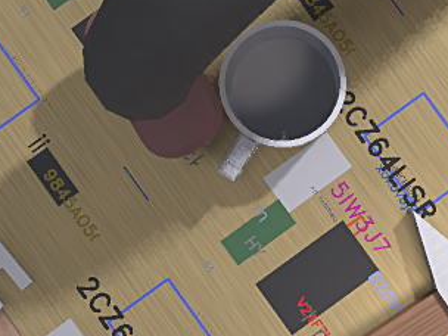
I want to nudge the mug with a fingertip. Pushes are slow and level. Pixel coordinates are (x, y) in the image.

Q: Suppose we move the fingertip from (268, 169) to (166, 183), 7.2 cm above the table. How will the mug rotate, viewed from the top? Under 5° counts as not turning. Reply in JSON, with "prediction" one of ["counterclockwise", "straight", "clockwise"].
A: {"prediction": "clockwise"}
